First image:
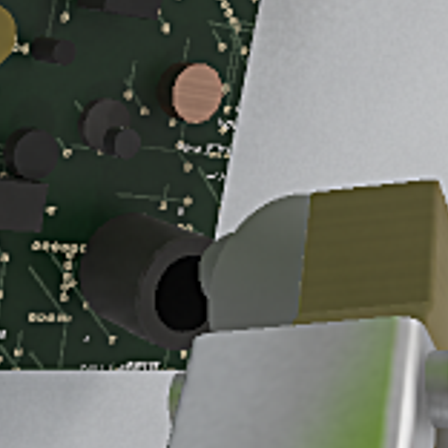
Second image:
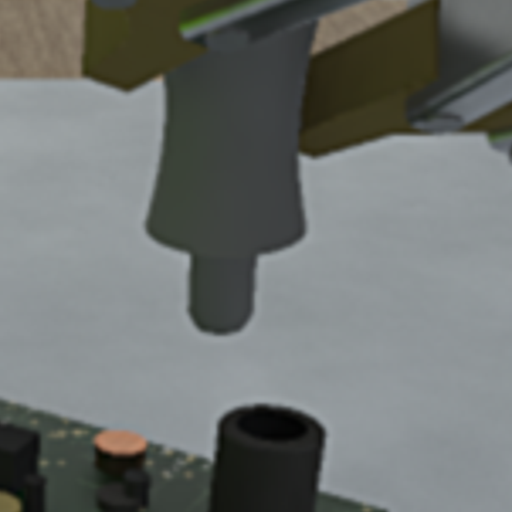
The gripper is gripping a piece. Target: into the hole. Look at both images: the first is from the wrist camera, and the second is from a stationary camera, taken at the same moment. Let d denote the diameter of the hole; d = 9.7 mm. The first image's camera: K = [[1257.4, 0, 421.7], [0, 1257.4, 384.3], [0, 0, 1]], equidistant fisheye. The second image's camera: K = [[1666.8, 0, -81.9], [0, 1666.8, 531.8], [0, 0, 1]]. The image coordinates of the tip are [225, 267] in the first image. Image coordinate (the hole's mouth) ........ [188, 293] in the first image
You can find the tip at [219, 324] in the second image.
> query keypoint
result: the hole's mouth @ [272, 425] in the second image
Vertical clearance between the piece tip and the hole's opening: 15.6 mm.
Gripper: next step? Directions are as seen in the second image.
Tilt the piece's back end 3° right and 3° to the far side, pivoting on its tip. Shift the piece 8.4 mm right and 4.0 mm to the far side. Then guide it straight in.
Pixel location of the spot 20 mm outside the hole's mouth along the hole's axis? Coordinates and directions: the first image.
[287, 336]
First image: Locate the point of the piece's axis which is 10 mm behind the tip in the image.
[276, 286]
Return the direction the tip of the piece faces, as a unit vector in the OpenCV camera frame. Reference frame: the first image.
[-0.64, -0.27, 0.72]
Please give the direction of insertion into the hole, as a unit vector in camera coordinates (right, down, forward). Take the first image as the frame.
[-0.68, -0.29, 0.67]
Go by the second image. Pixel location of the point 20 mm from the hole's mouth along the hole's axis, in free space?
[290, 287]
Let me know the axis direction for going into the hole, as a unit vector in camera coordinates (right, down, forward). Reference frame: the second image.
[-0.01, 0.87, 0.50]
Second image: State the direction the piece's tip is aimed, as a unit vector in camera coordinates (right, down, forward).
[0.04, 0.84, 0.54]
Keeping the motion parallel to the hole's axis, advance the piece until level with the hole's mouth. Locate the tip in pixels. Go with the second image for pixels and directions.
[207, 431]
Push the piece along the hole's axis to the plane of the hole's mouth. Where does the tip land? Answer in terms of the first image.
[150, 238]
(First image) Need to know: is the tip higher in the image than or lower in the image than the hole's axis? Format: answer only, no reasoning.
Higher
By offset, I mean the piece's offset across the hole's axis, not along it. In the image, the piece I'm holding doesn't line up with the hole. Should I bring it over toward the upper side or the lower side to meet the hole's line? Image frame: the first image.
lower
